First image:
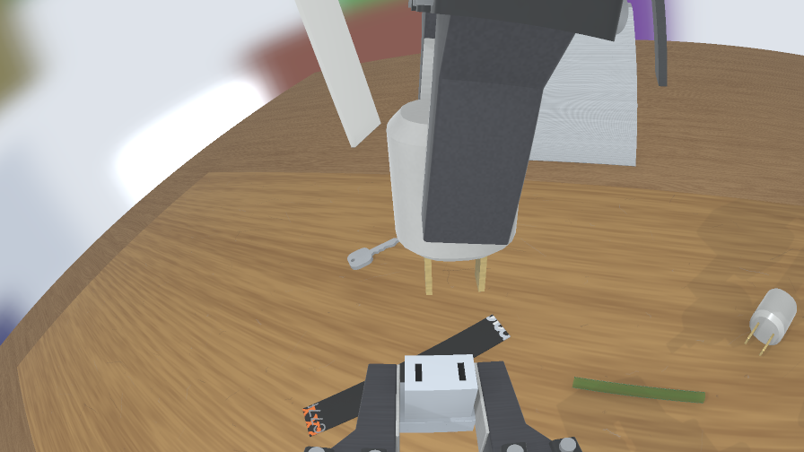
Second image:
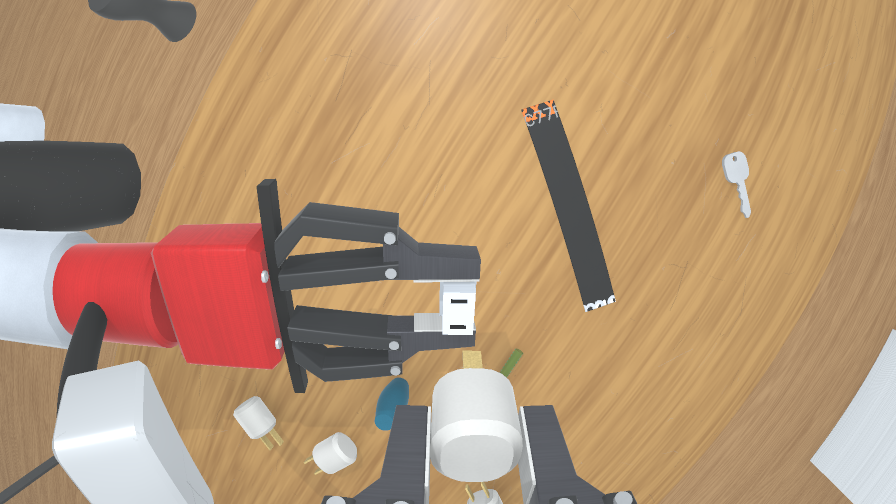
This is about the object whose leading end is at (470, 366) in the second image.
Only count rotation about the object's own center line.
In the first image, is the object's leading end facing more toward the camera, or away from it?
Away
